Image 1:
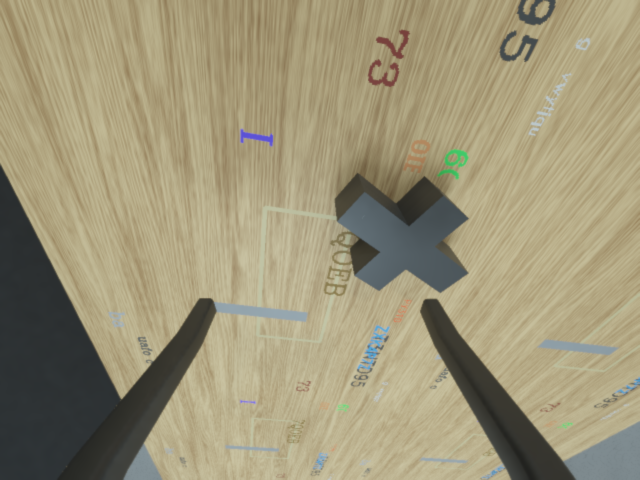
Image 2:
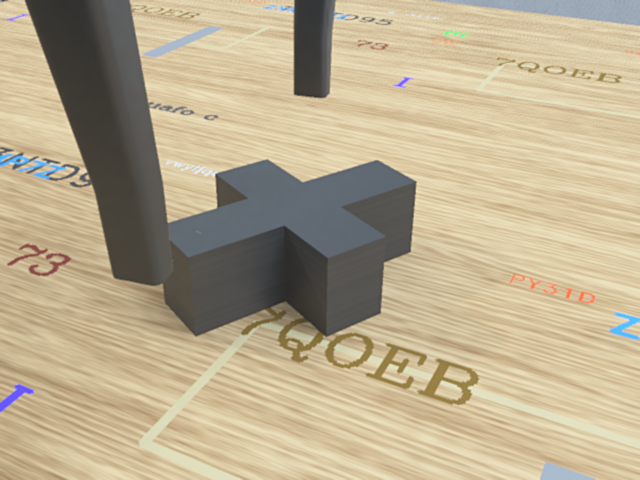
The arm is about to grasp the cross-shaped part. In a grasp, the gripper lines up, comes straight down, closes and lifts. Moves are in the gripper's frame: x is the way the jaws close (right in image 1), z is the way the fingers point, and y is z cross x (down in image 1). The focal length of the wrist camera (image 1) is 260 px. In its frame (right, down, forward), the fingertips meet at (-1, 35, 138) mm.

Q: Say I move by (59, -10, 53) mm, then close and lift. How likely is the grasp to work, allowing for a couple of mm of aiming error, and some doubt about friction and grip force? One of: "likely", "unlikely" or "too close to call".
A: likely
